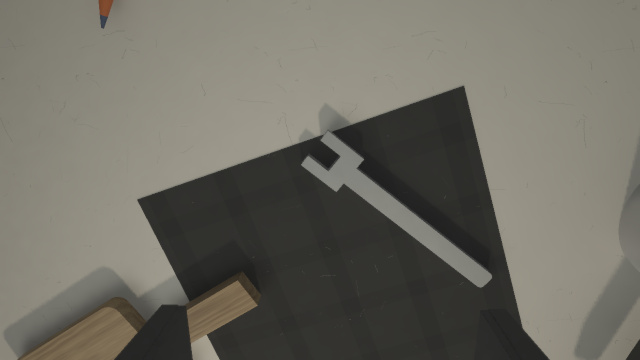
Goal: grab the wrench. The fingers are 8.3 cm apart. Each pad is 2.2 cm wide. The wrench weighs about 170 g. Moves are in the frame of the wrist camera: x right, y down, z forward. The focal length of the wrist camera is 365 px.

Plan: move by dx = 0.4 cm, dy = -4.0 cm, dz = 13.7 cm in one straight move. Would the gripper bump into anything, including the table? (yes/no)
no
